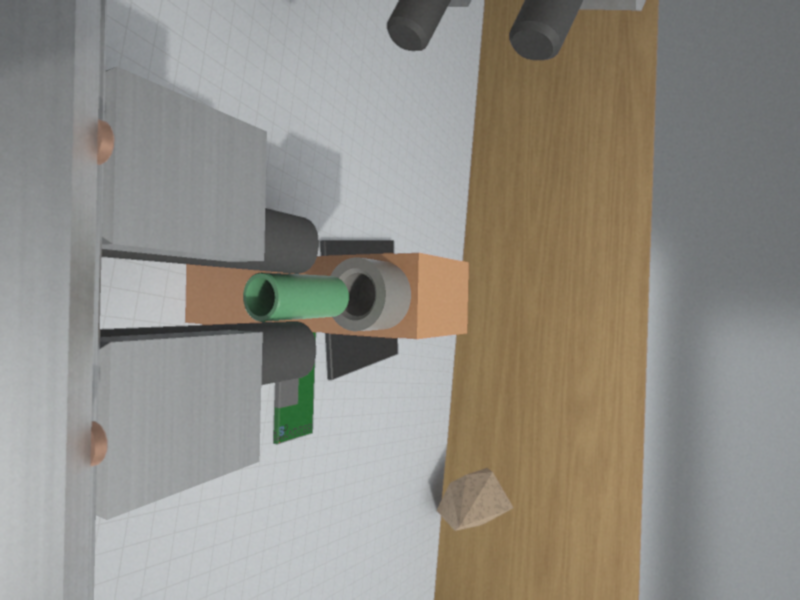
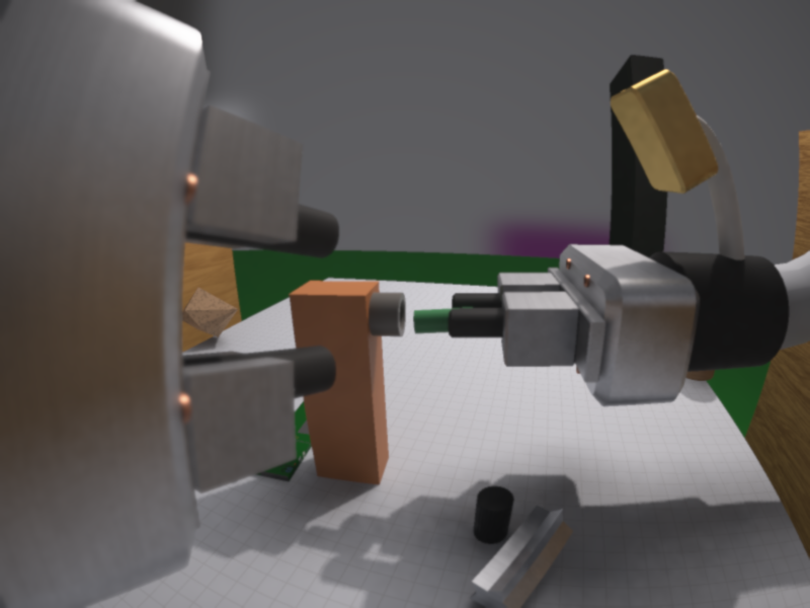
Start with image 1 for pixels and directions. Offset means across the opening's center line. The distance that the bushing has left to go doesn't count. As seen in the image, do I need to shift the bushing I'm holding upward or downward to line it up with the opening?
upward
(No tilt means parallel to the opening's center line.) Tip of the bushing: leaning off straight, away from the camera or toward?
Away
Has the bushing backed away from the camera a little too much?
Yes
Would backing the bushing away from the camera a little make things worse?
Yes
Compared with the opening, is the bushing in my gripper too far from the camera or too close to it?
It's too far from the camera.
